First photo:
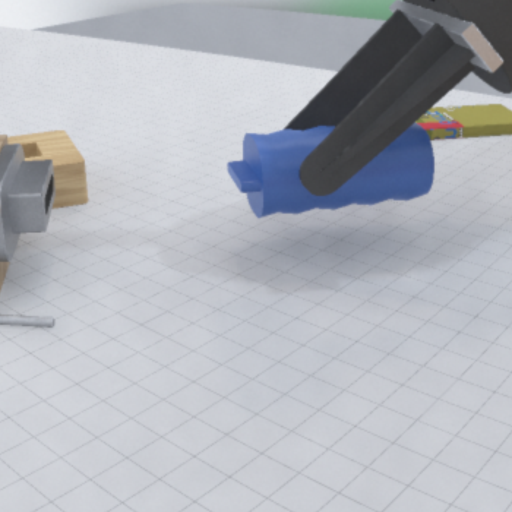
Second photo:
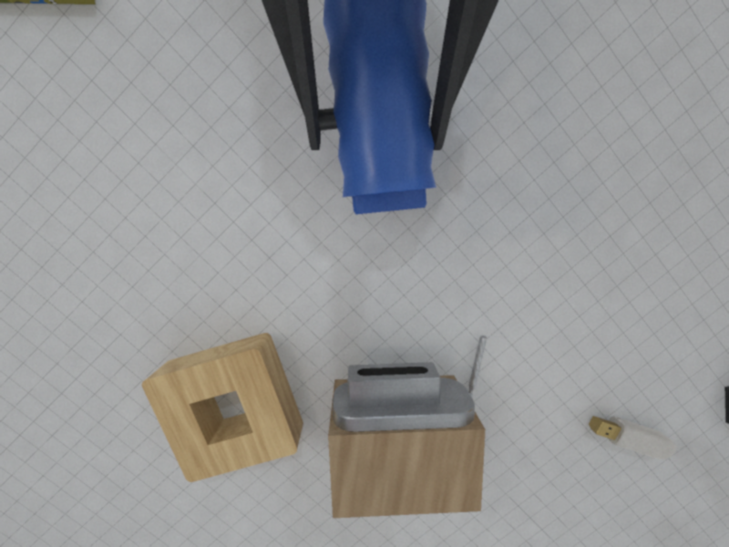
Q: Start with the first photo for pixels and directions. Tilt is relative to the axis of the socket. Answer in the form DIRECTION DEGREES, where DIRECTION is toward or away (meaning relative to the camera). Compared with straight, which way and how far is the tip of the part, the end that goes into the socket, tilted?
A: toward 4
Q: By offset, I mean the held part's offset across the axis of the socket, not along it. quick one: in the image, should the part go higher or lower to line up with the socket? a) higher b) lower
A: b
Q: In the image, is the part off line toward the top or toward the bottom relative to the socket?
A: Toward the top
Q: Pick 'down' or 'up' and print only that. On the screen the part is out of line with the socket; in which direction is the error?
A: up
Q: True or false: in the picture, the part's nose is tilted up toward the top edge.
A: False
